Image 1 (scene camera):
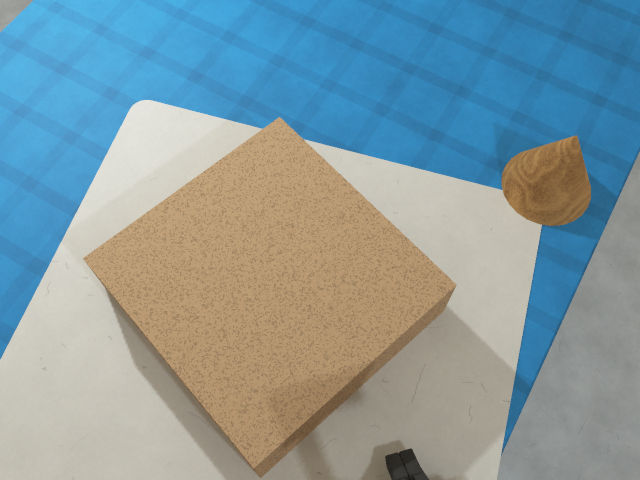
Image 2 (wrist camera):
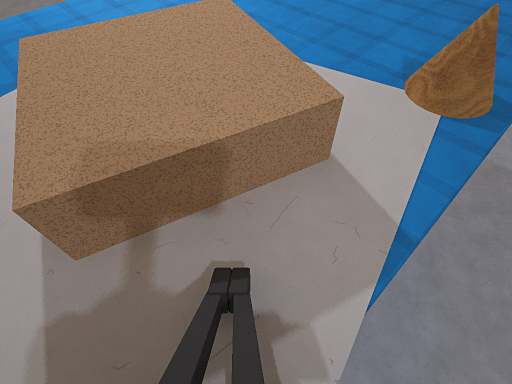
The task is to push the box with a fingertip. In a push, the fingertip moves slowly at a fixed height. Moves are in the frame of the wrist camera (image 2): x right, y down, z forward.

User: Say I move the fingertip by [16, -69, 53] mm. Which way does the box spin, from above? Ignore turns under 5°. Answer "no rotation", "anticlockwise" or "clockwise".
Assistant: anticlockwise

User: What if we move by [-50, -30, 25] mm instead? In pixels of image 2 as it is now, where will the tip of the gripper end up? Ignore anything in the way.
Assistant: [153, 215]
